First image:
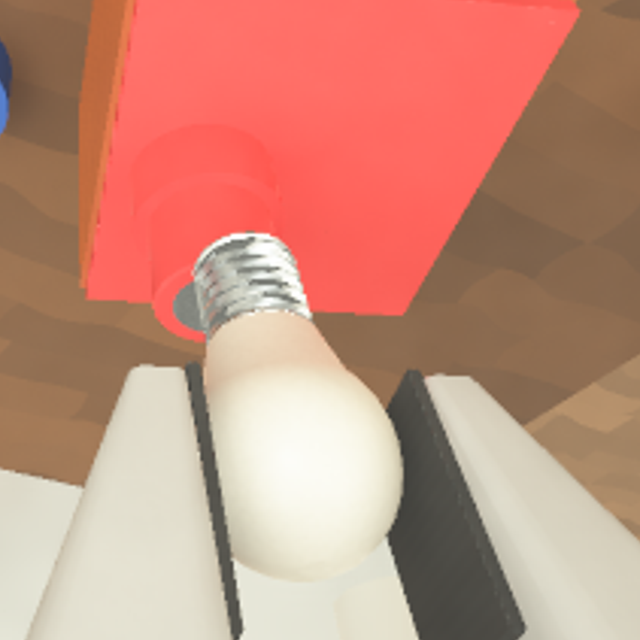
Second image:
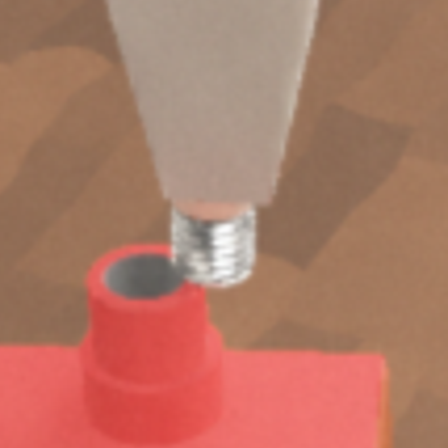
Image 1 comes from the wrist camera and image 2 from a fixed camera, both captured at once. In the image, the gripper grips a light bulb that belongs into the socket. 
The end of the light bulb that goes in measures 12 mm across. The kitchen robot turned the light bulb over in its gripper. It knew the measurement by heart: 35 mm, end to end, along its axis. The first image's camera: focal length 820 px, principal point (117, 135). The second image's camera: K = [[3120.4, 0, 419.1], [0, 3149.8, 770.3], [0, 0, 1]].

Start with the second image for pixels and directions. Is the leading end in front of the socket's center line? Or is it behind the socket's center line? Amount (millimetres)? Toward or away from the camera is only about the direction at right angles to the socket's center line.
in front, 1.5 mm
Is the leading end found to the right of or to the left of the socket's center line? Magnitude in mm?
right, 10.0 mm
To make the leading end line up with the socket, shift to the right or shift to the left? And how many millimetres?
left, 10.0 mm
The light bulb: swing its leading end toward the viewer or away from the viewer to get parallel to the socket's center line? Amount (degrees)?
toward, 1 degree
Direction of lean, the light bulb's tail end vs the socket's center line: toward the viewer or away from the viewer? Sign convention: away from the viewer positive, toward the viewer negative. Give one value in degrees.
-1
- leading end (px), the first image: (242, 264)
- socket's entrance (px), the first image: (221, 304)
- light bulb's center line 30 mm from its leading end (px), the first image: (303, 515)
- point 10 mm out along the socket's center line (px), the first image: (233, 373)
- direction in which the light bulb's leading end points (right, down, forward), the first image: [-0.06, -0.61, 0.79]
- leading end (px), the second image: (213, 266)
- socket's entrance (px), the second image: (145, 276)
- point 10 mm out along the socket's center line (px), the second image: (140, 217)
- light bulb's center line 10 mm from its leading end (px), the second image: (213, 207)
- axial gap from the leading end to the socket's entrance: 2.0 mm
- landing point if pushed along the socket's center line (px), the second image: (213, 277)
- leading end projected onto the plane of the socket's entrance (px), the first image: (240, 251)
